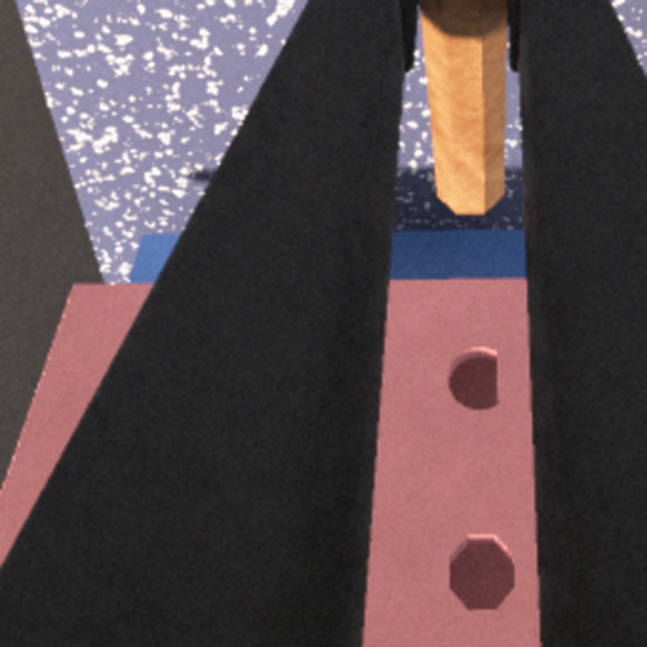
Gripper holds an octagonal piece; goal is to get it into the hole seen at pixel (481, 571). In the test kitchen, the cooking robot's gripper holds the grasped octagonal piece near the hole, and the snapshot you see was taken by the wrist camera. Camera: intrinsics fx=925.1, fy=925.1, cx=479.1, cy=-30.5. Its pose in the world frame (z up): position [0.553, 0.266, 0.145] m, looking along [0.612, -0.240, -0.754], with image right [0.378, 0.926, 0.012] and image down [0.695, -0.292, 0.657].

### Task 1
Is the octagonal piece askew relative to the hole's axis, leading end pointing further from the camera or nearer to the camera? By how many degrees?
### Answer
further, 7°
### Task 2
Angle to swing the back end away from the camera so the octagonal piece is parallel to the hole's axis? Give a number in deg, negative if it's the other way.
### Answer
7
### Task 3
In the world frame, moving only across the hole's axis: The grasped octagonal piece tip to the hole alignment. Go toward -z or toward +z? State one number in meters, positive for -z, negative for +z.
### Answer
-0.0329
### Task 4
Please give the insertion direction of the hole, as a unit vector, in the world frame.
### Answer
[0.93, -0.37, 0.00]
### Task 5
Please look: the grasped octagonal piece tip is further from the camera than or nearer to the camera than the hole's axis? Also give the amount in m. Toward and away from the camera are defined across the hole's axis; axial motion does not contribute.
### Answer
further, 0.0329 m
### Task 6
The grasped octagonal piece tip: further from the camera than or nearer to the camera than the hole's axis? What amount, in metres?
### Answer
further, 0.0329 m
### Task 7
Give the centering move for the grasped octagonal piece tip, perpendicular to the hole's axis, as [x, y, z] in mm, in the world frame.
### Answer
[0.4, 1.0, 32.9]
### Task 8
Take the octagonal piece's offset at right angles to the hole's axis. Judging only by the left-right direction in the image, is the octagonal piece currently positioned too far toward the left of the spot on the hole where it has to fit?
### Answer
Yes
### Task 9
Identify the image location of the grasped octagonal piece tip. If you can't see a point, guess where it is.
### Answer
(470, 184)
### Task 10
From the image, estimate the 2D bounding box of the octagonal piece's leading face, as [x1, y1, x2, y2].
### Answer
[437, 155, 504, 214]
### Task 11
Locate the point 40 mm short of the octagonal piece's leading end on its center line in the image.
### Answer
(464, 22)
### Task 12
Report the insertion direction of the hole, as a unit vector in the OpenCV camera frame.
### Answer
[0.00, 0.75, 0.66]
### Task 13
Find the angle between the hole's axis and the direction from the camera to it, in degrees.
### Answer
16°
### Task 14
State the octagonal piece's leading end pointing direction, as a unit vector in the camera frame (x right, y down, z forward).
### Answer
[0.01, 0.67, 0.74]
